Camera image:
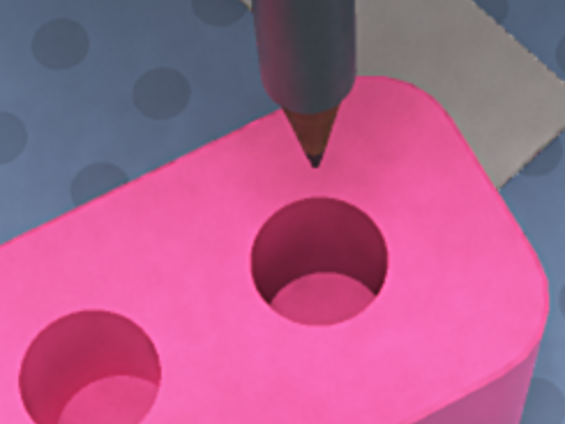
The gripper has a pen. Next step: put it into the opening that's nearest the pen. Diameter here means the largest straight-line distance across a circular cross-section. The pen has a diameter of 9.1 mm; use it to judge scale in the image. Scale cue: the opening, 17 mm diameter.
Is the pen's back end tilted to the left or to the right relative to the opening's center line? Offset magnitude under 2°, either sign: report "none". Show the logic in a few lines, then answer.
Leading end at (315, 164)
30 mm back along its center line: (305, 25)
If it were straight, that would be at (304, 27)
The difference has a component of 0.5 px to the right
At about 11.15 px/mm, that's 0.5 / 11.15 = 0.0 mm
Its back end leans asin(0.0 / 30) = 0° that way
=> none
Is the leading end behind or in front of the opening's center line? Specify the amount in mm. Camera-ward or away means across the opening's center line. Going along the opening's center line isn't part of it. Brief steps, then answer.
Leading end at (315, 164), opening at (319, 260)
Gap along the axis ≈ 32.4 mm
Pushed straight in, it lands at (323, 274)
Its miss has a component of 13.7 px toward the viewer
Scale that way ≈ 7.67 px/mm
Offset = 13.7 / 7.67 = 1.8 mm
=> 1.8 mm in front
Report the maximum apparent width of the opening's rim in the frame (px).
139
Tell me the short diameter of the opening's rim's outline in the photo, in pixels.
128
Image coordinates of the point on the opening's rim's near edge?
(324, 326)
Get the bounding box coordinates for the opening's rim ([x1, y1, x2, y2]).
[250, 197, 388, 326]
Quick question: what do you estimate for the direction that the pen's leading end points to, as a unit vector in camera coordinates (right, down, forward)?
[0.00, 0.37, 0.93]
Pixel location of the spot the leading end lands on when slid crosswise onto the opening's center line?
(310, 149)
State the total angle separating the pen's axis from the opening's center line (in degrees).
0
